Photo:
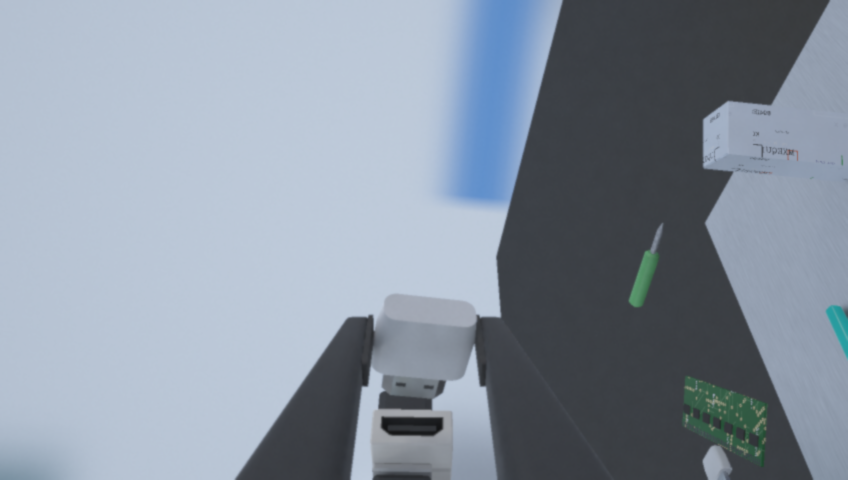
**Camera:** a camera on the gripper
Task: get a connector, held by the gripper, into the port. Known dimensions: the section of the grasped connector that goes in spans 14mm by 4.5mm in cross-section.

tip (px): [412, 389]
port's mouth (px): [412, 426]
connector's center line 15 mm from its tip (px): [422, 345]
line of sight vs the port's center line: 33°
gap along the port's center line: 10.5 mm
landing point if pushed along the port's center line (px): [412, 416]

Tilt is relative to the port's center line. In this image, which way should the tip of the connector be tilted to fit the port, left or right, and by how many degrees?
Right, 9 degrees

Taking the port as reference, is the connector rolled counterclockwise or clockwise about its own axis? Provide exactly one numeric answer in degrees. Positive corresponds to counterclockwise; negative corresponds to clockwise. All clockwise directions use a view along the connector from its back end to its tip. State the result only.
1

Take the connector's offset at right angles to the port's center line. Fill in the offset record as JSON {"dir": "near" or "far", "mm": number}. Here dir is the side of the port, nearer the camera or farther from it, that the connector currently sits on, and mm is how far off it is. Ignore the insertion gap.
{"dir": "far", "mm": 2.6}
